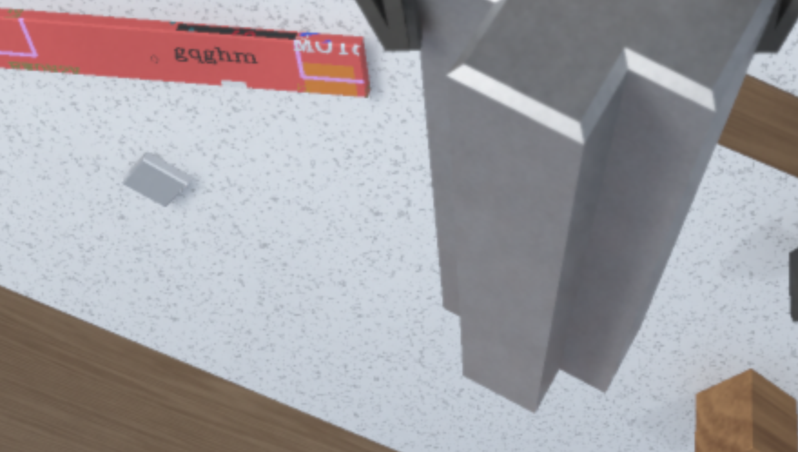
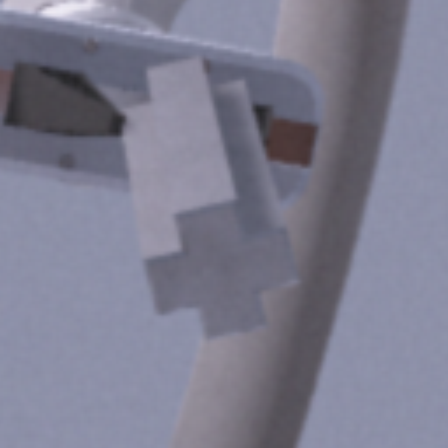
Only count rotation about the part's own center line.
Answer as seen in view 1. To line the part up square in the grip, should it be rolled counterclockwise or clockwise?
counterclockwise
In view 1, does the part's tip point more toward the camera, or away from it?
away
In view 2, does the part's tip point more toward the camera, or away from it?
toward
